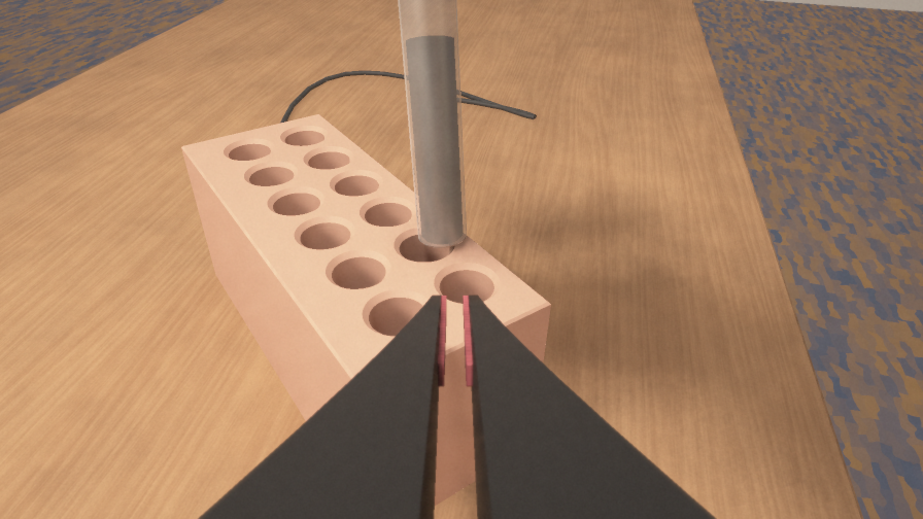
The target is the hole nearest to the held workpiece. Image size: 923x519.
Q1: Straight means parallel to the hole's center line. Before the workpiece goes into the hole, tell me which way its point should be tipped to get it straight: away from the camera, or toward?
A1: Away
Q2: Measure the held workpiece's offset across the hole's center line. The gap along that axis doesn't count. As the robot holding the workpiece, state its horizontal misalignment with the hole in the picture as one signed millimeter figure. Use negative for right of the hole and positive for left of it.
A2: -6.2 mm
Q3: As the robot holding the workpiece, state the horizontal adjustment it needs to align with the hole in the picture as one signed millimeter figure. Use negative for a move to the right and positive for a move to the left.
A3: +6.2 mm
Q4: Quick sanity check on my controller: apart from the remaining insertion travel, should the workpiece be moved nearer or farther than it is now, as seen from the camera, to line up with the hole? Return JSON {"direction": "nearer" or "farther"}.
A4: {"direction": "nearer"}
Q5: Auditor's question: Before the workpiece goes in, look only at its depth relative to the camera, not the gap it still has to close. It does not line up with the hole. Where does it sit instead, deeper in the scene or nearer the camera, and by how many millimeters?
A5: Deeper in the scene, 2.0 mm
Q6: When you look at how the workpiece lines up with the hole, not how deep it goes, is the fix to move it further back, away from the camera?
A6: No
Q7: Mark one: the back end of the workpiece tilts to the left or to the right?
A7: left
